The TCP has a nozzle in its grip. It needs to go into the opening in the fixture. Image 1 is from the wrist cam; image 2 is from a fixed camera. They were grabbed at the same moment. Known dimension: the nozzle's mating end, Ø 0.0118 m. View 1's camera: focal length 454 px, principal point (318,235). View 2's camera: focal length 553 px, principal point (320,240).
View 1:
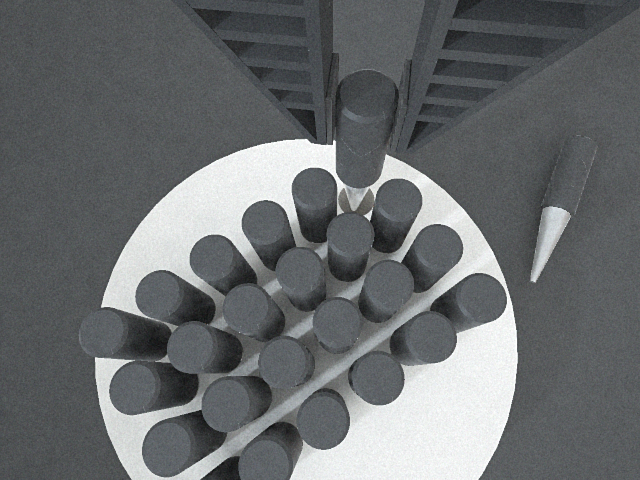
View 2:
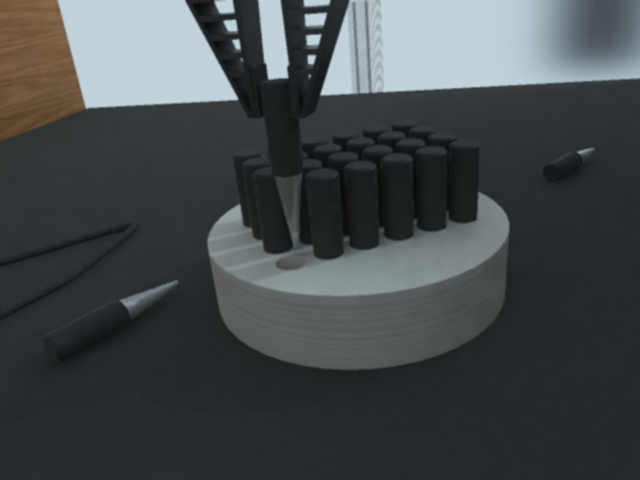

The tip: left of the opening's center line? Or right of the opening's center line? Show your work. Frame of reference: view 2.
Tip at (296,245), opening at (291,262)
Gap along the axis ≈ 6.1 mm
Pushed straight in, it lands at (297,257)
Its miss has a component of 6.8 px right
Scale that way ≈ 2.19 px/mm
Offset = 6.8 / 2.19 = 3.1 mm
Answer: Right
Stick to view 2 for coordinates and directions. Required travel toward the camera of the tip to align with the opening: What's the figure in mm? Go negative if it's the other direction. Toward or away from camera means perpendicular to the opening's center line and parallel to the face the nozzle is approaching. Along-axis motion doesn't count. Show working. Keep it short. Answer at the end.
View 2: tip at (296,245), opening at (291,262)
View 1: tip at (353,208), opening at (356,199)
Let g be the gap along the axis, d the offset away from view 2's camera, and s the offset to the right in view 2
s ≈ 3.1 mm
In view 2 it looks 7.7 mm out along the axis: 0.89 g + 0.45 d = 7.7
In view 1 it looks -3.2 mm out along the axis: 0.37 g - 0.83 d - 0.42 s = -3.2
Solving: g = 6.1 mm, d = 5.0 mm
Answer: 5.0
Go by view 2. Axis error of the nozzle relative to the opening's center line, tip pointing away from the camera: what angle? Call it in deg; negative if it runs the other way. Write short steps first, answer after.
If it were straight, the nozzle would be seen about 65° from end-on
It's seen about 65° from end-on
Its back end leans 65 - 65 = 0°
Answer: 0
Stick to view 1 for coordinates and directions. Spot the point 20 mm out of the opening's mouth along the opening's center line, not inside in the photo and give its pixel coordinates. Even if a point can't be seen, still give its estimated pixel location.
(359,178)
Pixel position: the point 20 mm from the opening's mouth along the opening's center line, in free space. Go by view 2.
(286,222)
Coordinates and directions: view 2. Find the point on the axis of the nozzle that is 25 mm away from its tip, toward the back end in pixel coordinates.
(290,193)
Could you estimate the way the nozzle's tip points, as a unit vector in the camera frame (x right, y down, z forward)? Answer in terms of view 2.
[0.09, 0.91, 0.42]
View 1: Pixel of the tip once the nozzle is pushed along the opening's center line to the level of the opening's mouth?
(353,213)
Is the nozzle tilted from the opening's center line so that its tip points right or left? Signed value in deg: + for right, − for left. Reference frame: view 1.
0
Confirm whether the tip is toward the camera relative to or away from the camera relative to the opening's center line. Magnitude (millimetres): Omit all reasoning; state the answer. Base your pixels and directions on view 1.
5.8 mm toward
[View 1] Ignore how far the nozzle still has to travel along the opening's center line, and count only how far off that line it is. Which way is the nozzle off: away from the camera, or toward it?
toward
